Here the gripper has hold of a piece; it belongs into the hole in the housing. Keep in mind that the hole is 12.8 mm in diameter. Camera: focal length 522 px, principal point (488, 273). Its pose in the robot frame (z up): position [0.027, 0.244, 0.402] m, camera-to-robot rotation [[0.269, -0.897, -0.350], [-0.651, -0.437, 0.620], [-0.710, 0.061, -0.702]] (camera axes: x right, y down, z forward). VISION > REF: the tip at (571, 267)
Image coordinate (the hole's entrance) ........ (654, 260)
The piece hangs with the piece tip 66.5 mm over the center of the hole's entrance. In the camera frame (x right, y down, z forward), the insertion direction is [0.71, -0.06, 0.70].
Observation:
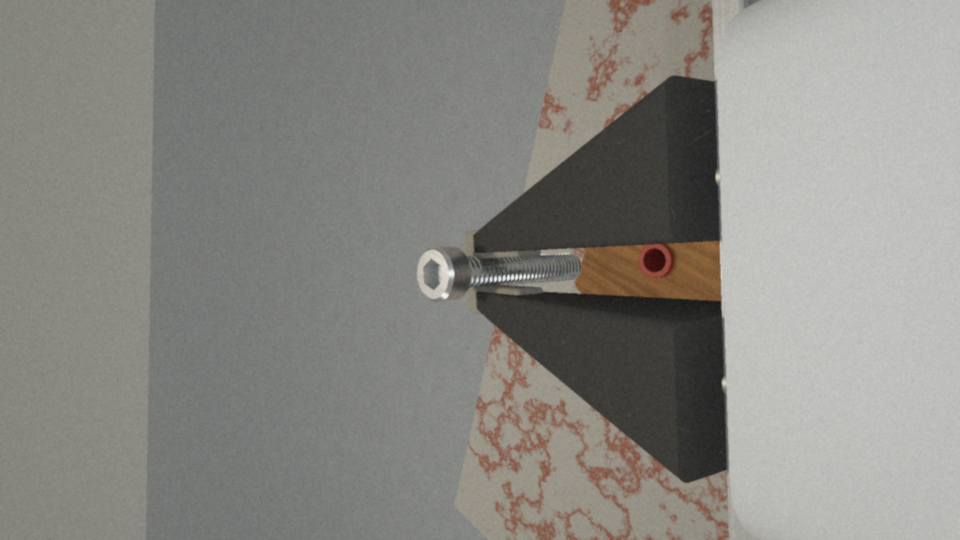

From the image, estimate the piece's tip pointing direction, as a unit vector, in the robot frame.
[-0.03, 0.01, -1.00]
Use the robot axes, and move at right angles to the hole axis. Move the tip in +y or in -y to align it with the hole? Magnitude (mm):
4 mm -y
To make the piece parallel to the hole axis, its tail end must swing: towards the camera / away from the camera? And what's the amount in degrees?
1.1 degrees away
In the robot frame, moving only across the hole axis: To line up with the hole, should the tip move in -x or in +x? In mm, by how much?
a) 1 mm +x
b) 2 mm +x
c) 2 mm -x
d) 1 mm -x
b
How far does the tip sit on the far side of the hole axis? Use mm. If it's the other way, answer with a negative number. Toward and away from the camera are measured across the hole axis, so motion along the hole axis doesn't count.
4
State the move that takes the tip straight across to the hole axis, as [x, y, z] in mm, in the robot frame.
[2.0, -4.0, 0.0]
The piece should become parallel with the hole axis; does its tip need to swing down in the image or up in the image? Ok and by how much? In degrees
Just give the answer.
1.1 degrees up
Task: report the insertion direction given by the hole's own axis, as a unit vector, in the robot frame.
[0.00, 0.00, -1.00]
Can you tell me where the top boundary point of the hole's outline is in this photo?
(653, 248)
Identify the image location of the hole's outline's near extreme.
(665, 259)
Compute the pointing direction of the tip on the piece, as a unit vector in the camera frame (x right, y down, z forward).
[0.70, -0.04, 0.72]
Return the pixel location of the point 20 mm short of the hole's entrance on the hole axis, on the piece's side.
(634, 262)
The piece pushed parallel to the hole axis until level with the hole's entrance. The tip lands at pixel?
(646, 260)
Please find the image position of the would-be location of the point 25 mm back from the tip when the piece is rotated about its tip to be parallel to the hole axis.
(534, 270)
